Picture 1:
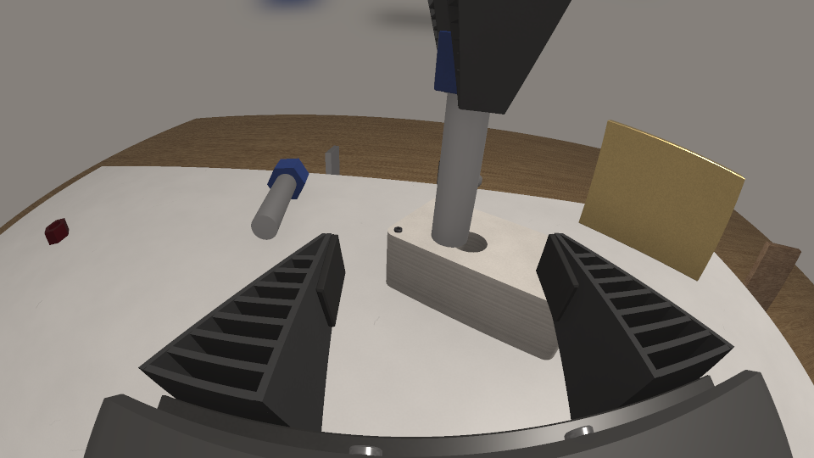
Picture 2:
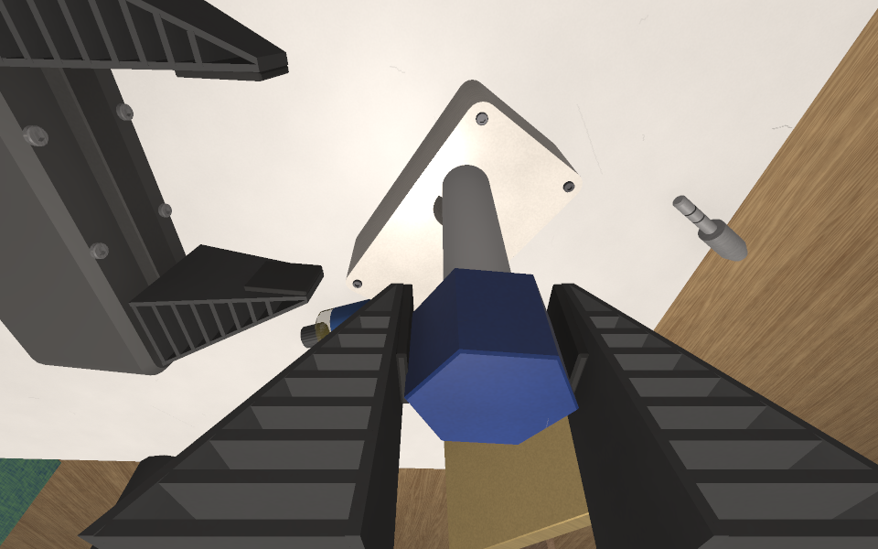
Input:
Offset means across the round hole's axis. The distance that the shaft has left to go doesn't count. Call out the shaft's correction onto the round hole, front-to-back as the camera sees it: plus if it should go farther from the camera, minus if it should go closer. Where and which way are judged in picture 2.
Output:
+9 mm
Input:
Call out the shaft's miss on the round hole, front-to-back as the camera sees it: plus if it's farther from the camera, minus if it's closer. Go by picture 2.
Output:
-9 mm
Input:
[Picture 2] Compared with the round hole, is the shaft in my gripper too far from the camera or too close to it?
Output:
It's too close to the camera.
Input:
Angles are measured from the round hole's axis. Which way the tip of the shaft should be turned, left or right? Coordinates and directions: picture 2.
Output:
It should be turned to the left.
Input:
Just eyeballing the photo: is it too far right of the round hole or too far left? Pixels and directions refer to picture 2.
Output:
It's too far right.
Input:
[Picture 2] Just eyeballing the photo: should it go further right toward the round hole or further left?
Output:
It should go further left.
